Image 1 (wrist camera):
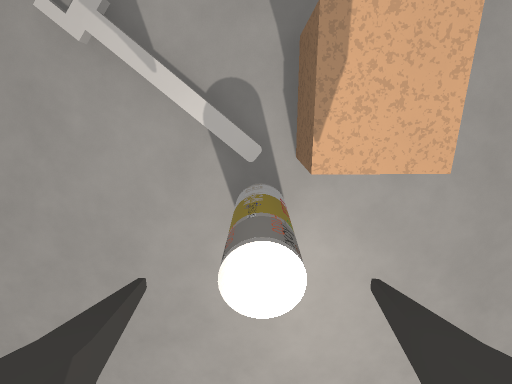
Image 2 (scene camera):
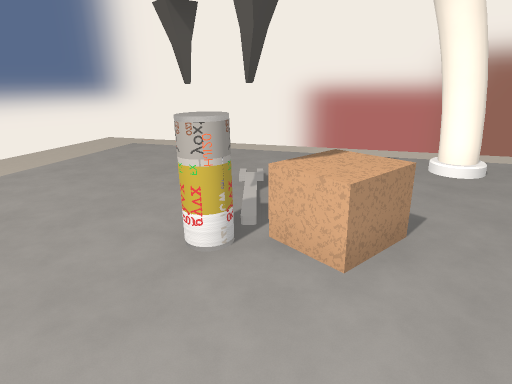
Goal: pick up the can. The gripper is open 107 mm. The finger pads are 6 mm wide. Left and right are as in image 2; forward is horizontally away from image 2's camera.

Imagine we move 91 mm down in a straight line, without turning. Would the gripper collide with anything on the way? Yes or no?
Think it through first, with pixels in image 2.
Path of the gripper's tip: (214, 83) to (219, 173)
Height above the table: 161 mm to 71 mm
Nothing is in the way.
Answer: No
